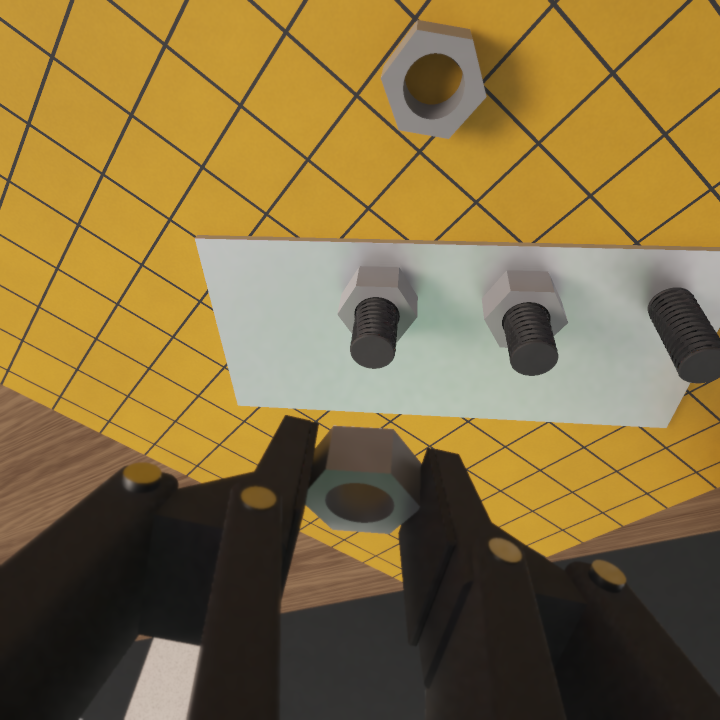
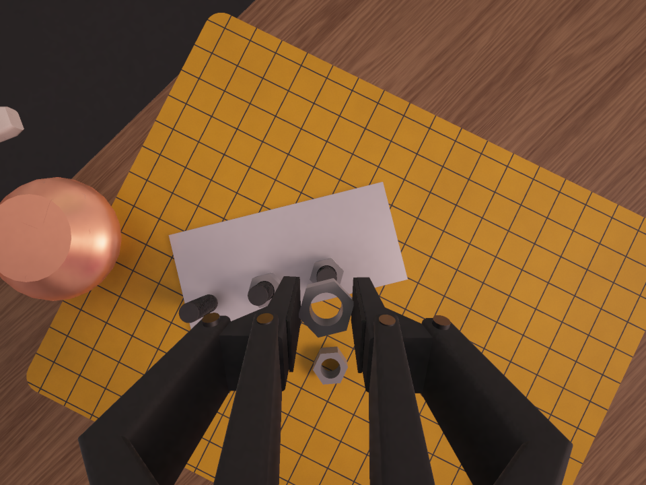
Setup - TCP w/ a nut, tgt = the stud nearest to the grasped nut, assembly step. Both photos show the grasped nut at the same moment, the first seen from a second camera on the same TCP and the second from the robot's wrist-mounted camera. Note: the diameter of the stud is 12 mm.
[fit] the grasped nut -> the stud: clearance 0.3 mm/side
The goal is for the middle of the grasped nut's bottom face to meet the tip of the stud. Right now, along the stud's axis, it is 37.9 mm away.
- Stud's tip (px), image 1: (372, 353)
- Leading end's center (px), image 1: (364, 458)
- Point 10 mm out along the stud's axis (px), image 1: (369, 380)
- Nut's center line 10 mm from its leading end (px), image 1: (359, 502)
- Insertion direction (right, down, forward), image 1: [0.10, -0.66, 0.74]
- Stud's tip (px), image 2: (326, 278)
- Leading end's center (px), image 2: (326, 303)
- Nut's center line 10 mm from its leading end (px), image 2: (326, 309)
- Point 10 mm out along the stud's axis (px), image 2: (326, 280)
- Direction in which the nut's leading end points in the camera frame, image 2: [0.00, 0.02, 1.00]
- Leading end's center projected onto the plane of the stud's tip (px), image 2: (326, 288)
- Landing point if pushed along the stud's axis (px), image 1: (378, 336)

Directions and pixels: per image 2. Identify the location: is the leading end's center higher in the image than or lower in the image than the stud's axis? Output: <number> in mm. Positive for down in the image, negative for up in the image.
5.8

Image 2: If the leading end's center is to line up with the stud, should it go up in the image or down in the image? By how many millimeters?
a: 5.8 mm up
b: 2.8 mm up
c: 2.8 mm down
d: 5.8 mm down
a
